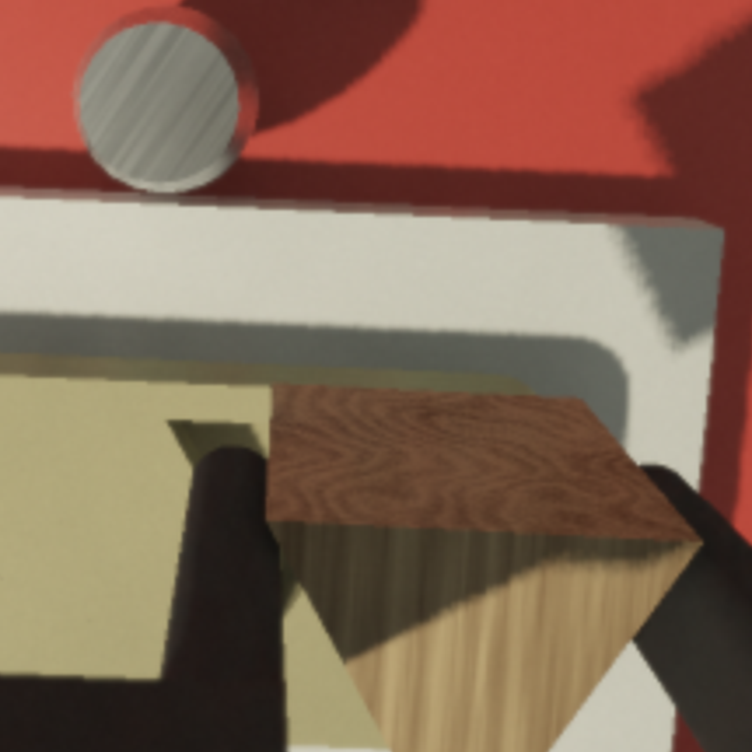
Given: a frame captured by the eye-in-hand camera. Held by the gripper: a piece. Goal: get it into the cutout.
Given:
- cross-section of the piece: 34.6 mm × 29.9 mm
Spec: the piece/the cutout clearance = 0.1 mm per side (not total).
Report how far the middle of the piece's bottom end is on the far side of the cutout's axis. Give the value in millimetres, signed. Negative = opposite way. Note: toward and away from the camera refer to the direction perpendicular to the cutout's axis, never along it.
-12.0
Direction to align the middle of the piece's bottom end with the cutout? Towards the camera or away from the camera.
Away
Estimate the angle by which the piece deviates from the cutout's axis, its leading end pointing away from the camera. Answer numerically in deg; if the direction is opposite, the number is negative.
0
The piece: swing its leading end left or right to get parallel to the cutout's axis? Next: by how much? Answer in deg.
Left, 1 degree
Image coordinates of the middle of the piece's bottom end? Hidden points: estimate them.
(420, 476)
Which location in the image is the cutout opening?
(285, 493)
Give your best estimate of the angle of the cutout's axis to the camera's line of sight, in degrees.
20 degrees
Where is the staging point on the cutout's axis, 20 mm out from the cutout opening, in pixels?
(288, 546)
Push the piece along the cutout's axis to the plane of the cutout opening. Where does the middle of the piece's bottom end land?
(388, 390)
